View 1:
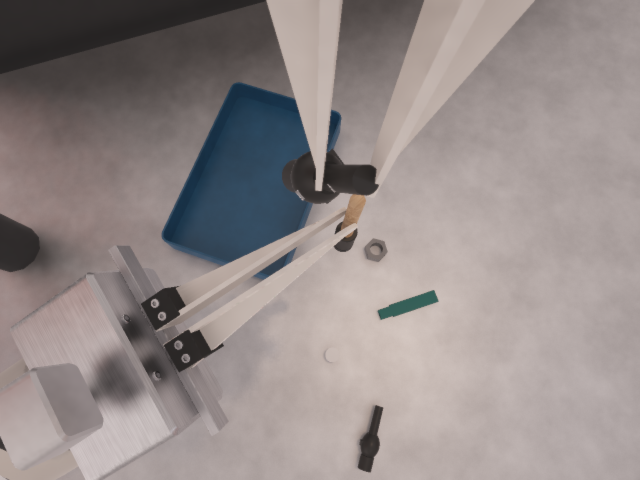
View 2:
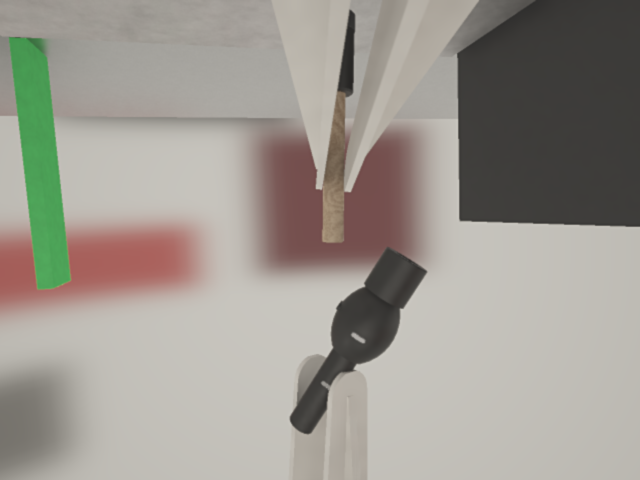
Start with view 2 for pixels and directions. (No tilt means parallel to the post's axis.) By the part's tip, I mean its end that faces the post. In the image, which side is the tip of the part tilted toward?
Right

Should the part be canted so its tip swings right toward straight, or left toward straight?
Left

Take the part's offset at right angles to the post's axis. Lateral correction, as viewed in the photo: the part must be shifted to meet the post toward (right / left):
Left

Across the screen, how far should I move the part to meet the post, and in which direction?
25.8 mm to the left

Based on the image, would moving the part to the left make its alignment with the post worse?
No

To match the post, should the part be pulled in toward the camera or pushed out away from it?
Pushed out

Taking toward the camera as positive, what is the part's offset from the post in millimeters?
15.0 mm

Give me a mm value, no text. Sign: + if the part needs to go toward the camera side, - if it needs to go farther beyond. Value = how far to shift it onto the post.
-15.0
